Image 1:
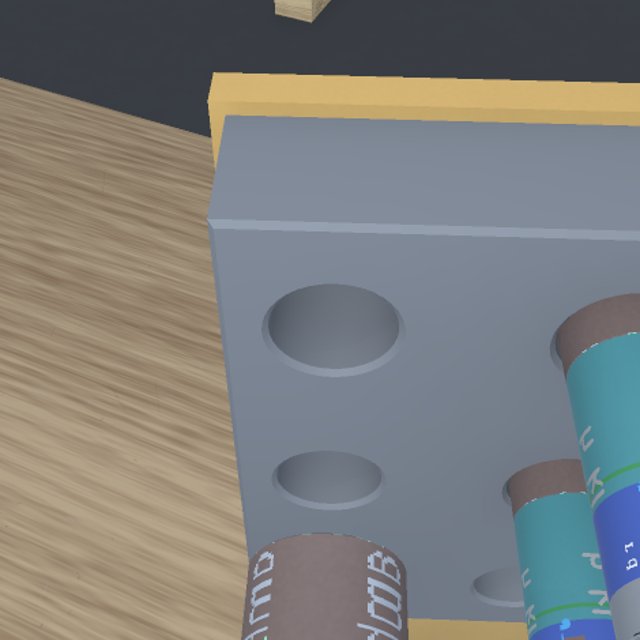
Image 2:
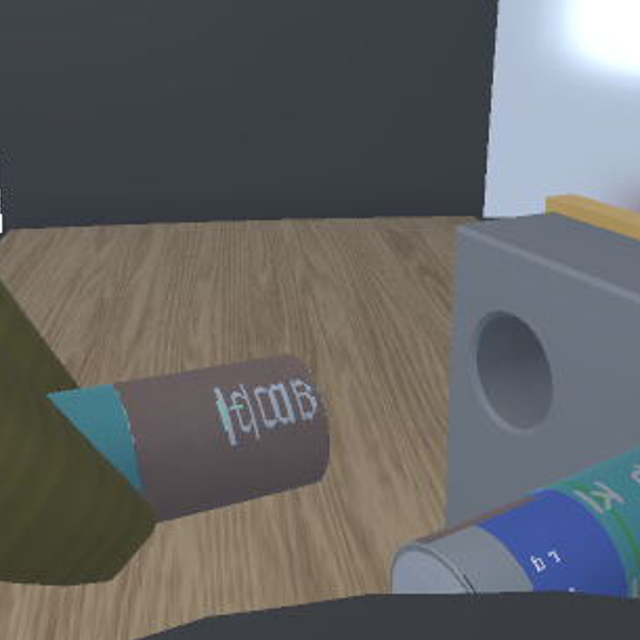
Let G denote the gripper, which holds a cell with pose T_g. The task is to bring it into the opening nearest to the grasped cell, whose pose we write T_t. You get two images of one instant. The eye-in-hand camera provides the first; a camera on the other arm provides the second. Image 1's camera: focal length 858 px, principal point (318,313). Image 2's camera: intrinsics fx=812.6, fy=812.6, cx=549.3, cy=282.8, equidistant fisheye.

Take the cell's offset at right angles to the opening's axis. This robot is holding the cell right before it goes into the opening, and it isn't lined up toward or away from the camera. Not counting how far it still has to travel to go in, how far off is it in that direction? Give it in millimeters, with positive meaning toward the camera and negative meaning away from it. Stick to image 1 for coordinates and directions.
+2 mm
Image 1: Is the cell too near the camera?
Yes
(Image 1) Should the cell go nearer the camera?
No
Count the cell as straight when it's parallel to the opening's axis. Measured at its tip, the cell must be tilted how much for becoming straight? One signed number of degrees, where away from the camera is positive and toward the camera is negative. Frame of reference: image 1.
-2°
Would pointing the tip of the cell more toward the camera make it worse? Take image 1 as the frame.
No
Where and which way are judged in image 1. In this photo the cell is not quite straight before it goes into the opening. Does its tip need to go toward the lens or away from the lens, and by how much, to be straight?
Toward the lens, 2°
